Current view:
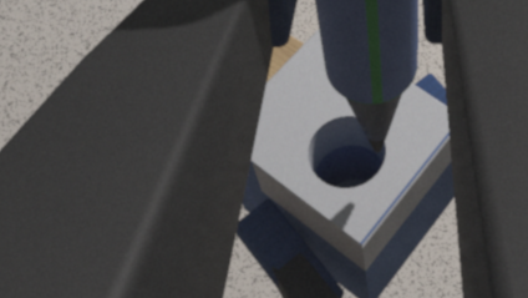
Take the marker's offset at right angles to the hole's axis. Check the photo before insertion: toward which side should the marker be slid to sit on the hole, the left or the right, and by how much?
The left, 7 mm

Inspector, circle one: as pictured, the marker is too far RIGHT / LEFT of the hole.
Right

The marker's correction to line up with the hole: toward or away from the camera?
Away

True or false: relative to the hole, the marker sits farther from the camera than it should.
False
